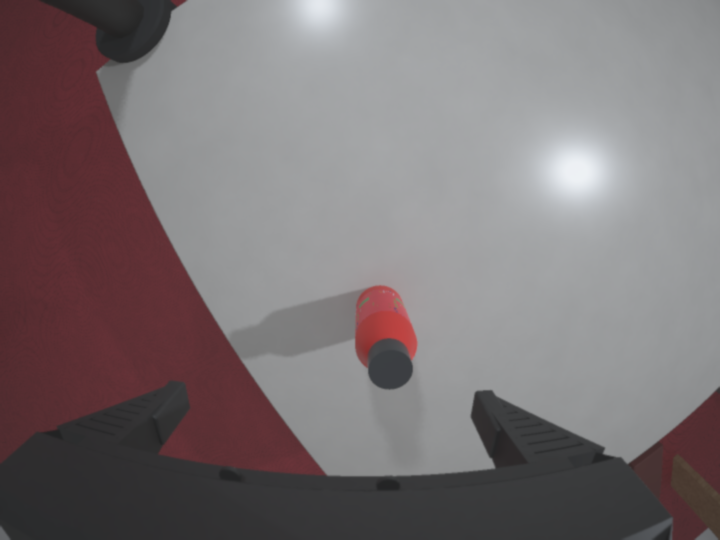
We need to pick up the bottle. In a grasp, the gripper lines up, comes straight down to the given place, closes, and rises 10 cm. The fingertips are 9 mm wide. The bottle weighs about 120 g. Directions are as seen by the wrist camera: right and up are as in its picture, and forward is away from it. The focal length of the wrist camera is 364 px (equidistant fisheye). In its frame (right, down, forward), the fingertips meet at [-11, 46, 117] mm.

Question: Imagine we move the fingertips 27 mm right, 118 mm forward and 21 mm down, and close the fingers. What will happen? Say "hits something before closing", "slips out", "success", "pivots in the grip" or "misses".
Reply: success

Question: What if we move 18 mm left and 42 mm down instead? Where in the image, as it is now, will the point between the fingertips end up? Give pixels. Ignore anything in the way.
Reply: [283, 502]

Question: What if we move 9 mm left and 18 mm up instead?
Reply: [296, 355]

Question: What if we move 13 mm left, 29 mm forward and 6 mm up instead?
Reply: [300, 367]

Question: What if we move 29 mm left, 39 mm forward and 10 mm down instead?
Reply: [270, 393]
